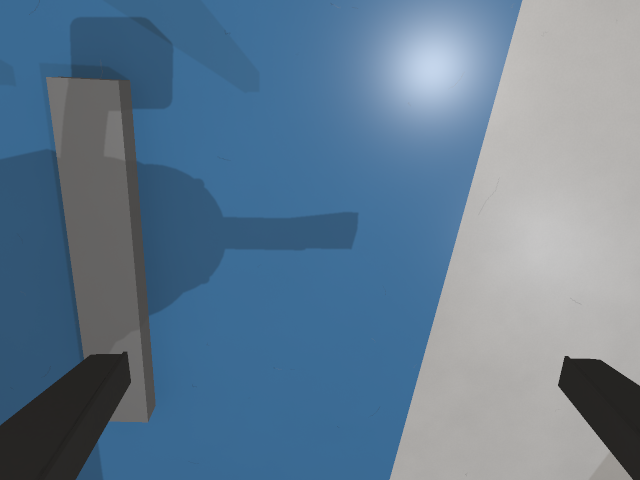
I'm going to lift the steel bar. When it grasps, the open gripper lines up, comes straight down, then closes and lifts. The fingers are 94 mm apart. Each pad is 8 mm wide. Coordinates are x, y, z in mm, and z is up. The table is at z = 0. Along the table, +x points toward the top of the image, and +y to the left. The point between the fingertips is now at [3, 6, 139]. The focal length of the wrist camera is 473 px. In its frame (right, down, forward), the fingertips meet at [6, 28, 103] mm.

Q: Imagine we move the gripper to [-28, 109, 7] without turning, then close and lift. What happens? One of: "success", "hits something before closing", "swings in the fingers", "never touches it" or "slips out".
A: success
